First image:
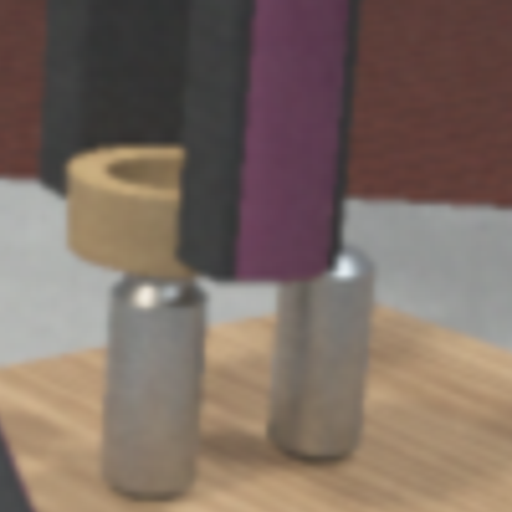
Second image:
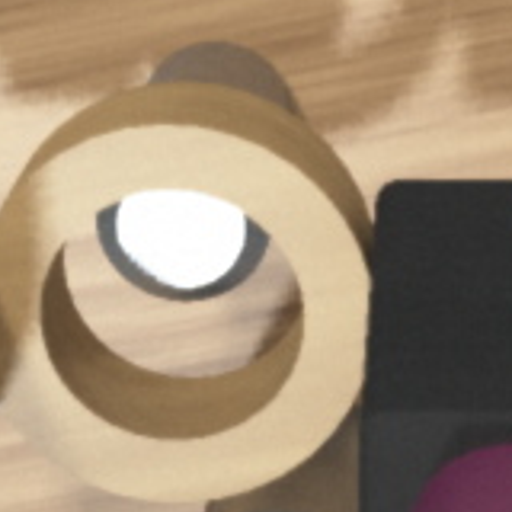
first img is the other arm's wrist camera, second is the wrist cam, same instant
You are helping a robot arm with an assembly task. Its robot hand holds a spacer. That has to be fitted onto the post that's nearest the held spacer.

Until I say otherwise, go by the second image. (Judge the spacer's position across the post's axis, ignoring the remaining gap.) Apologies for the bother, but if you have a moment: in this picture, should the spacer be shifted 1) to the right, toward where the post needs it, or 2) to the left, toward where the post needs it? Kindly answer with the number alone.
2
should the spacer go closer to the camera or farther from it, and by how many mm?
closer to the camera, 0.9 mm
